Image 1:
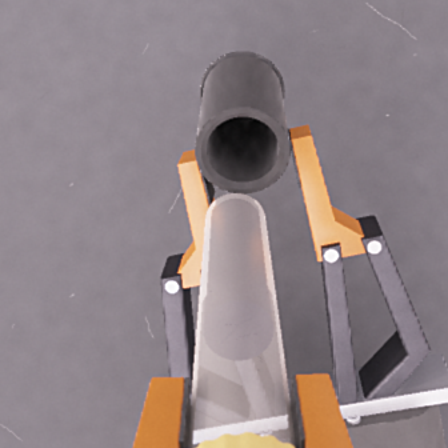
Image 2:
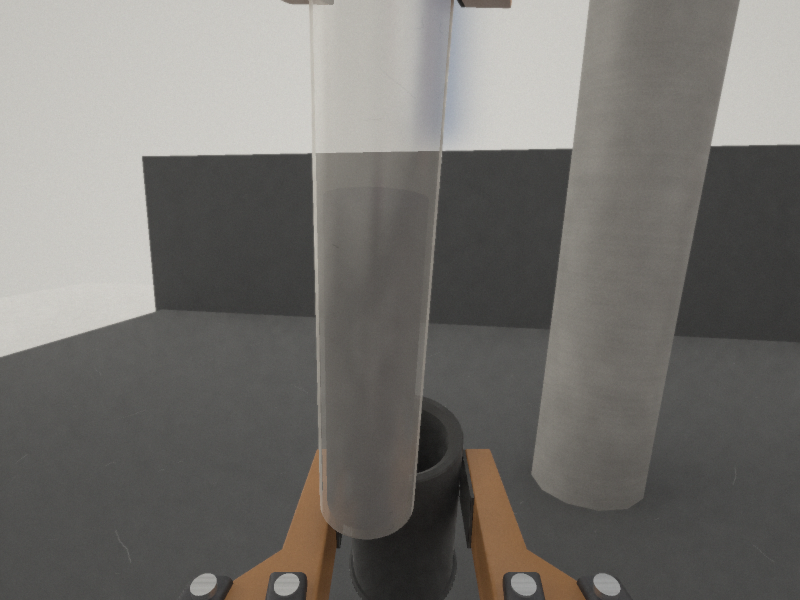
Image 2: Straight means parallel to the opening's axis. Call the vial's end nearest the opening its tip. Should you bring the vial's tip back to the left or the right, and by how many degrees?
The right, 3°

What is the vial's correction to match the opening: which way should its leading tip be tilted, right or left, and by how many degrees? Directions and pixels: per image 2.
Right, 3 degrees

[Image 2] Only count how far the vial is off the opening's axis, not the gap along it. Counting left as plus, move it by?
-9.0 mm

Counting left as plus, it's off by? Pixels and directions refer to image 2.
9.0 mm

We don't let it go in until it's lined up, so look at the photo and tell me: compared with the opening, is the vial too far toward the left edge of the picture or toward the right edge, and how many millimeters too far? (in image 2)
Toward the left edge, 9.0 mm

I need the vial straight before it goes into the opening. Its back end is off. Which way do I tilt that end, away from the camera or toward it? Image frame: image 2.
Toward the camera.

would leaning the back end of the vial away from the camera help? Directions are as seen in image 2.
no

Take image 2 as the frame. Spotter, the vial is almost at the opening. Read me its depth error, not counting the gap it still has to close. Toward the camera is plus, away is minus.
+22.8 mm

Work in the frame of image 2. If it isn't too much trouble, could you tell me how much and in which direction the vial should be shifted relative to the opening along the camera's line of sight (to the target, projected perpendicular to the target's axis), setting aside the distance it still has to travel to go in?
22.8 mm away from the camera

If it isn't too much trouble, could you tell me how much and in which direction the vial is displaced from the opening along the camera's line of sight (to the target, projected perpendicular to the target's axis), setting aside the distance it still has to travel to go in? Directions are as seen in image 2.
22.8 mm toward the camera
